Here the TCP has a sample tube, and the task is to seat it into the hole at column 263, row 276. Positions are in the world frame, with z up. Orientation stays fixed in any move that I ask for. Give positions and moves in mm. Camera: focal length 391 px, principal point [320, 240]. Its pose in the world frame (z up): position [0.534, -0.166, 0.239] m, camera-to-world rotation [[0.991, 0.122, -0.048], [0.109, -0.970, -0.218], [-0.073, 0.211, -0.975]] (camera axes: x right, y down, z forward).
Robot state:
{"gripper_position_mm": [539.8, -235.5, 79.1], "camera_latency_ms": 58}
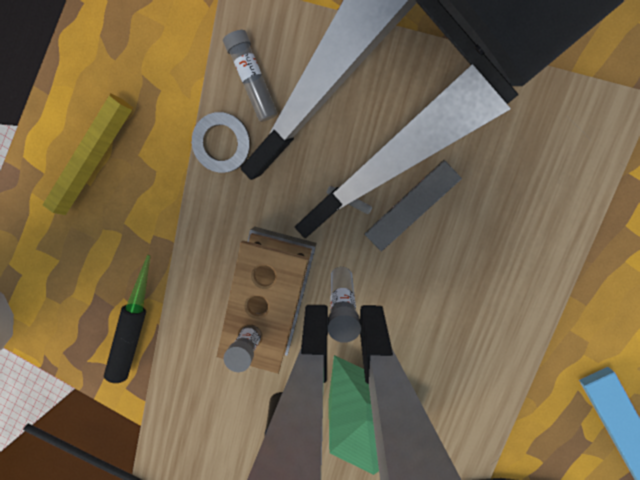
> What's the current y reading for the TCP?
-235.5 mm
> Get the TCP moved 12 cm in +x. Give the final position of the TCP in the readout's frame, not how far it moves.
[659.8, -235.5, 79.1]
